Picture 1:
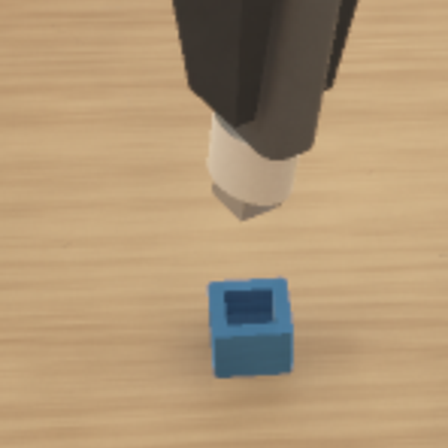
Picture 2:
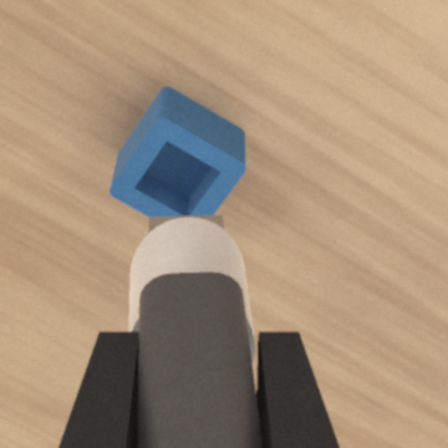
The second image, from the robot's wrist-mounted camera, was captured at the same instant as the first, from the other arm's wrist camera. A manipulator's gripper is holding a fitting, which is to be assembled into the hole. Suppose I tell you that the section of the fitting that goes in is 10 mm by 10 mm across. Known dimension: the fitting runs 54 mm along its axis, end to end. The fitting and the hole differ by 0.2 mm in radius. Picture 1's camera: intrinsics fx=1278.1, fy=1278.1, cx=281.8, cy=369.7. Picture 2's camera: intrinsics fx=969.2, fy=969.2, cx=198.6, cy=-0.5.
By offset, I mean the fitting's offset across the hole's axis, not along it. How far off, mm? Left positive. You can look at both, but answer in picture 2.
-2.2 mm
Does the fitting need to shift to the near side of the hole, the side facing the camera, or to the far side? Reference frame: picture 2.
far
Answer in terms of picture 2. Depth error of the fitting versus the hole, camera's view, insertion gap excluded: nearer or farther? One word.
nearer
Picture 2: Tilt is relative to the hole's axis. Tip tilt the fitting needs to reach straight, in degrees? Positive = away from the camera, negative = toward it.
+5.2°
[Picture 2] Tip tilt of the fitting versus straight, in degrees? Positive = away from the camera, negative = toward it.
-5.2°
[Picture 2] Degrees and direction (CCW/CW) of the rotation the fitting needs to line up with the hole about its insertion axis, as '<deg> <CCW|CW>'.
32.0 CW
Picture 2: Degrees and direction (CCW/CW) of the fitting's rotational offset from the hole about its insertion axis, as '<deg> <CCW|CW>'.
32.0 CCW
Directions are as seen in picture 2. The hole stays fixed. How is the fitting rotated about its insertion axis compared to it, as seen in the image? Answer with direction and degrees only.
counterclockwise 32.0 degrees
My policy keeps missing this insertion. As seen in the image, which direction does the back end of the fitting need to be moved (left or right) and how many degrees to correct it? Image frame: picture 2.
Left, 5.0 degrees
